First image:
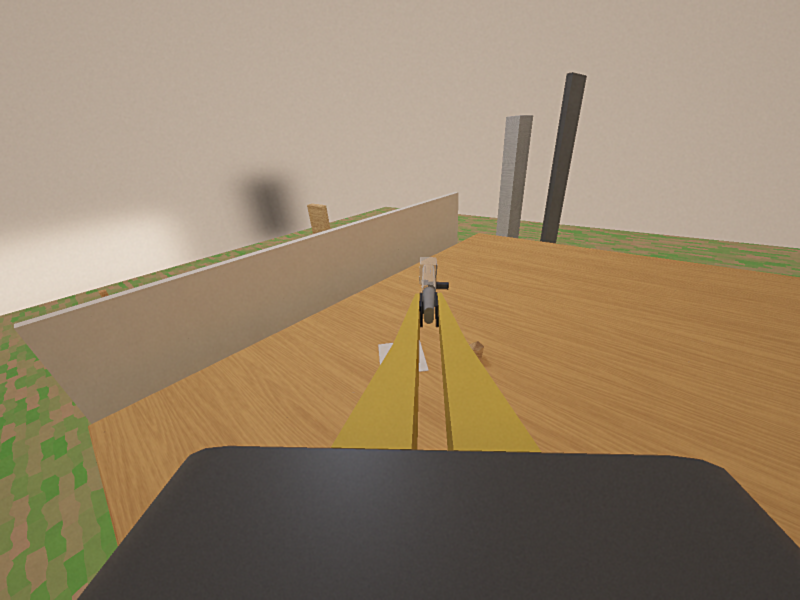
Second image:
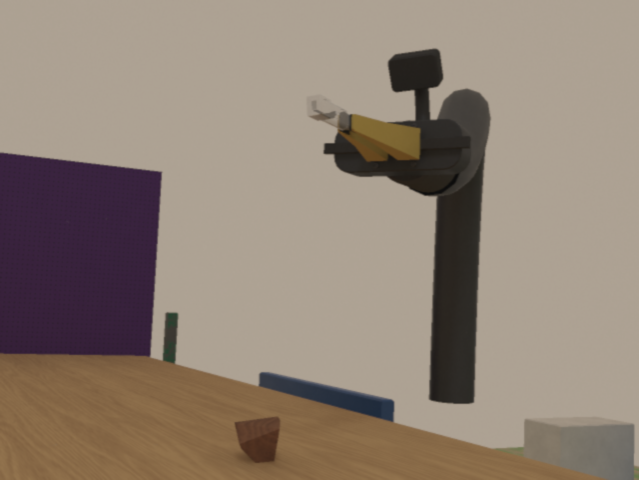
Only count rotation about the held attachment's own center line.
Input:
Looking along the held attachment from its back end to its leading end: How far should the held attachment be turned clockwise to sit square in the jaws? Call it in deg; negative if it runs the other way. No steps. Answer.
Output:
-5
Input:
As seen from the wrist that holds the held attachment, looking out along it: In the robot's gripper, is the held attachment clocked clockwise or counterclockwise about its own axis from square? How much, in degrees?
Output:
Clockwise, 5 deg
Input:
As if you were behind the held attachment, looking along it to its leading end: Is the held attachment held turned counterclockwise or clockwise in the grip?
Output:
Clockwise
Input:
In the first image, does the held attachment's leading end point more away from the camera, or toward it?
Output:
Away
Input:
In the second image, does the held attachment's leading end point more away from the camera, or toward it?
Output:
Toward
